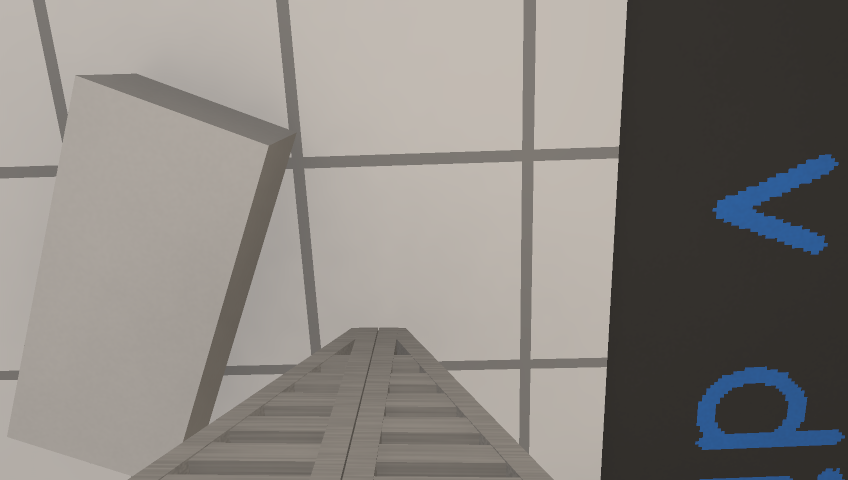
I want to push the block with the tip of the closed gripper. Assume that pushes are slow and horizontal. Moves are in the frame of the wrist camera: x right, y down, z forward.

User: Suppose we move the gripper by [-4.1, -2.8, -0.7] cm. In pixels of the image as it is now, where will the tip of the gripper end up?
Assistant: [122, 199]

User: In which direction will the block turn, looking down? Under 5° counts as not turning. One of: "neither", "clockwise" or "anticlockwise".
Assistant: anticlockwise
